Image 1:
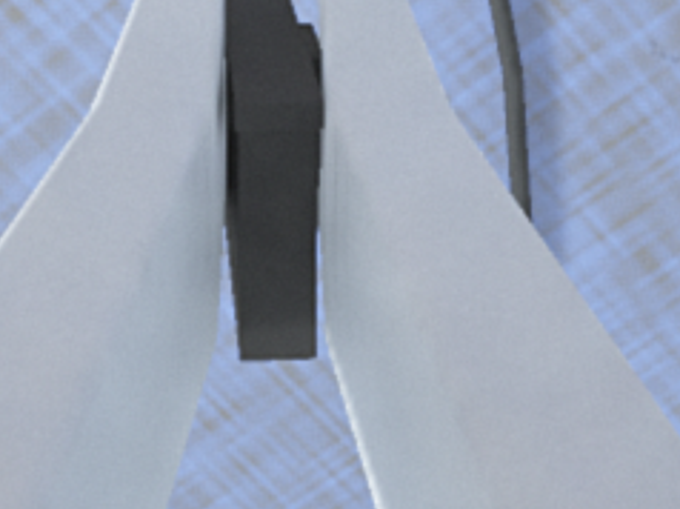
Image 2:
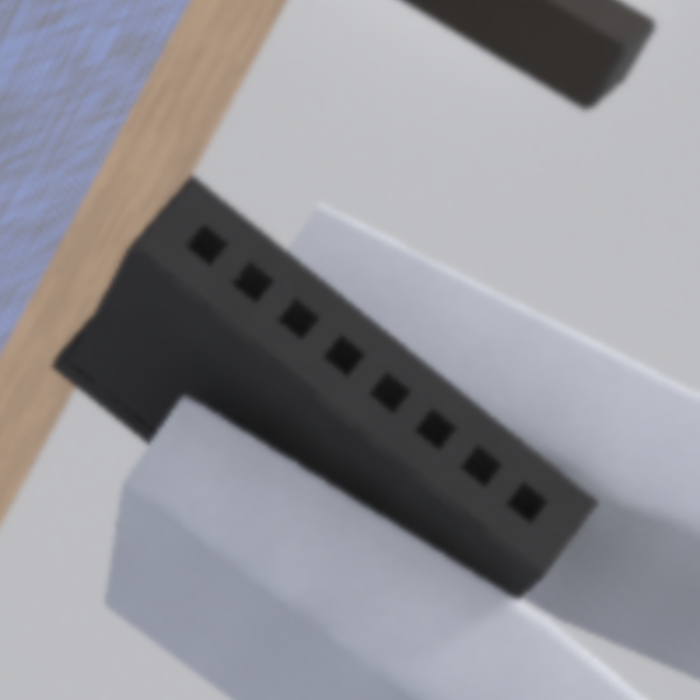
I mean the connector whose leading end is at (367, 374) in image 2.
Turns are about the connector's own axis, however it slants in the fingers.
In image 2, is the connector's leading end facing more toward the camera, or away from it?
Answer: toward
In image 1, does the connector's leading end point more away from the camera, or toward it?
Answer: away
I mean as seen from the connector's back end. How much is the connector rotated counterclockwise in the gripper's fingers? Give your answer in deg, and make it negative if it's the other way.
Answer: 4.4
